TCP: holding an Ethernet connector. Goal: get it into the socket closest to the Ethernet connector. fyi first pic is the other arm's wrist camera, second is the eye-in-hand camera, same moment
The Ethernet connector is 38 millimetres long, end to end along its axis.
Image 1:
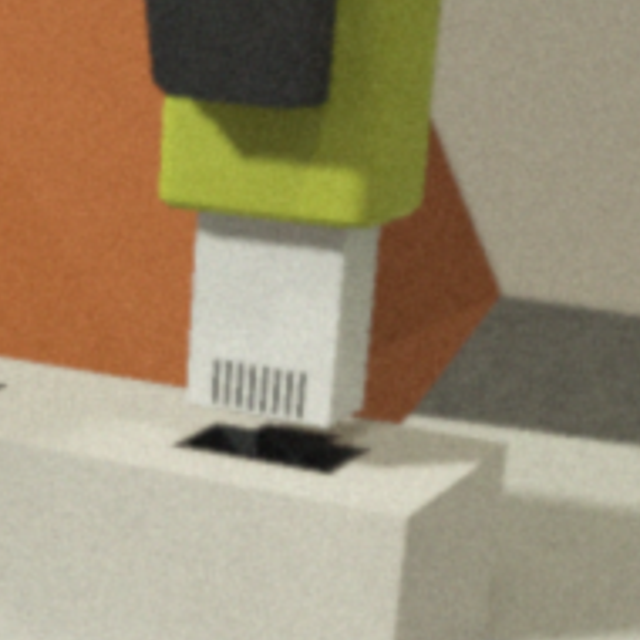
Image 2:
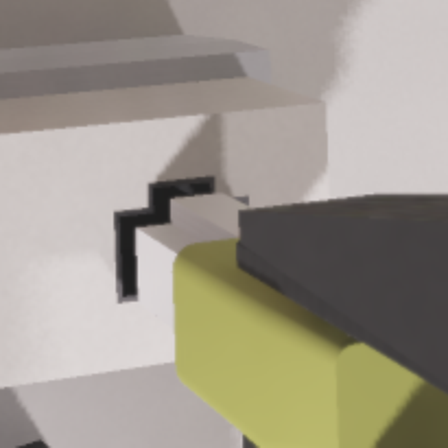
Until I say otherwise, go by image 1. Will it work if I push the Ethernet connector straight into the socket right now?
Yes. It's lined up and straight, so slide it straight in.
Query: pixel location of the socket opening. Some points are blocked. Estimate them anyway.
[270, 448]
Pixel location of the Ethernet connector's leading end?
[274, 408]
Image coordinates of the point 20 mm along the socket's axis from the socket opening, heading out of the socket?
[291, 182]
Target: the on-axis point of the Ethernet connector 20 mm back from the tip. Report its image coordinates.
[294, 137]
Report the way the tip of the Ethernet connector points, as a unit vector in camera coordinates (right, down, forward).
[-0.02, 0.91, 0.42]
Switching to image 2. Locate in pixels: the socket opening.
[183, 248]
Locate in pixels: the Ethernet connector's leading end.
[197, 257]
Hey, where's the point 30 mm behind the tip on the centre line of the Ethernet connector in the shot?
[361, 359]
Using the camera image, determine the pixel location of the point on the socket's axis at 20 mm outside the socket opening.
[280, 309]
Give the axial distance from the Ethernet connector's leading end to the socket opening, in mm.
3 mm
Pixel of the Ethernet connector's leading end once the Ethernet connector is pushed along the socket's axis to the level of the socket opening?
[183, 248]
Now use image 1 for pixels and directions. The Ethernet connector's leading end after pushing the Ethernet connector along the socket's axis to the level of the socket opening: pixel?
[271, 448]
